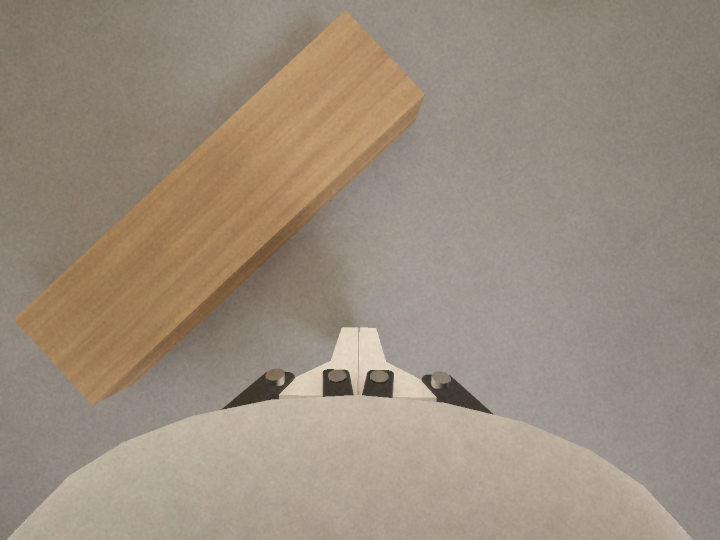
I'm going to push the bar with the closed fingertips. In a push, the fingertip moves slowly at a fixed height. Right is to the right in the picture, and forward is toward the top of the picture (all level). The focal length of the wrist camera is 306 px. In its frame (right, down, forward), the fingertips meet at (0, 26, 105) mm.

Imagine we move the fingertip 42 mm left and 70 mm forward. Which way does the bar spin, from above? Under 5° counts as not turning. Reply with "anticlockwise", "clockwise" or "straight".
anticlockwise

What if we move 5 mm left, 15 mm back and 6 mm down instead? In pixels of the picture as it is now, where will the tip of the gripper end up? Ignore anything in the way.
(346, 382)

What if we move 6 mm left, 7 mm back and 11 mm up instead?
(340, 376)

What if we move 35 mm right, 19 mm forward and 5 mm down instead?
(455, 288)
